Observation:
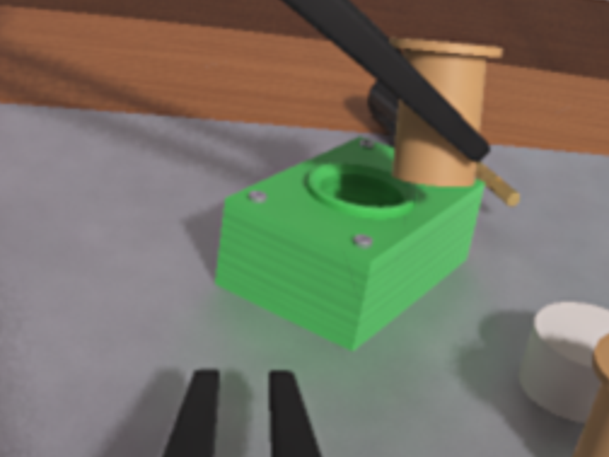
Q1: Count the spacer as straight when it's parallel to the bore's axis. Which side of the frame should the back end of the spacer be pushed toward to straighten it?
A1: Right
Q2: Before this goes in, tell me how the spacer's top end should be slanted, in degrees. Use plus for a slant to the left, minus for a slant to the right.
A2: -5°
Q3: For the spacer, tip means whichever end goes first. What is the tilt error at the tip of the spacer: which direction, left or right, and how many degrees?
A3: Right, 5°
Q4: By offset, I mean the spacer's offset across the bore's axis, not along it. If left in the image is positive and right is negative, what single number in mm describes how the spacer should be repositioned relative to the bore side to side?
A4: +16 mm
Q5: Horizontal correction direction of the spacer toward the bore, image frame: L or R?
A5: L
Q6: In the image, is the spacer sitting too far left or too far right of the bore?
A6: Right
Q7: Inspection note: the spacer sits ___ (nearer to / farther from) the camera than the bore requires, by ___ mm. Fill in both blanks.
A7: Nearer to, 13 mm
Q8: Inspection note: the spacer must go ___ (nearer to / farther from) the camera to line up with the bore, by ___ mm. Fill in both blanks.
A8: Farther from, 13 mm
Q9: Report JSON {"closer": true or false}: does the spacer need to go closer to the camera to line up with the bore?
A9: {"closer": false}
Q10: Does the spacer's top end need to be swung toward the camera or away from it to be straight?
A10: The top end needs to be swung toward the camera.
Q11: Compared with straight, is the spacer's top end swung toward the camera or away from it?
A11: The top end is swung away from the camera.
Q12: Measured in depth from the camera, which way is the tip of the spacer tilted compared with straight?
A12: Toward the camera
